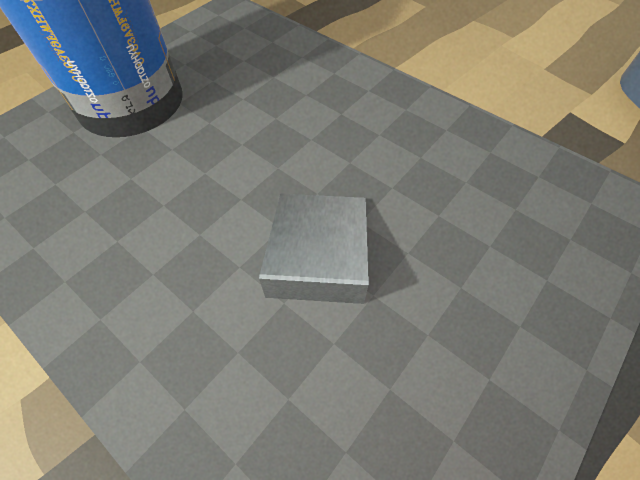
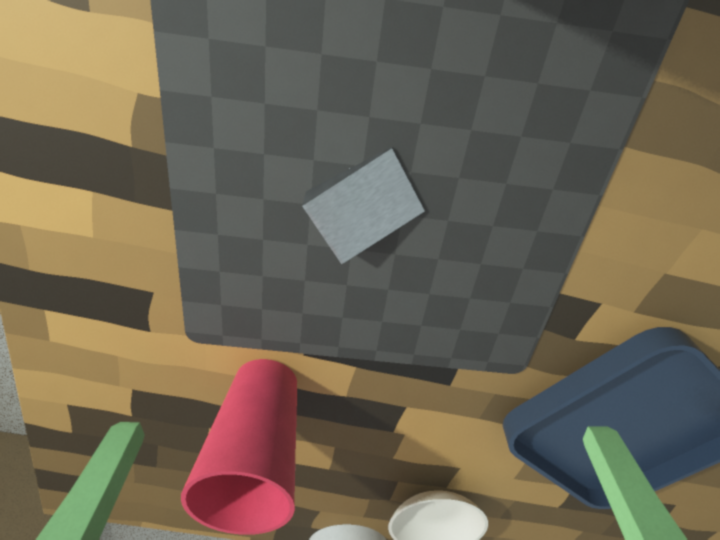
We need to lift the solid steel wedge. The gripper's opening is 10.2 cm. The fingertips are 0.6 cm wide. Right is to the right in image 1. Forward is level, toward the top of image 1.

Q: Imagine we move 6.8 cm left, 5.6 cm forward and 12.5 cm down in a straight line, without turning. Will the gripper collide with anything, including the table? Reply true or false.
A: false
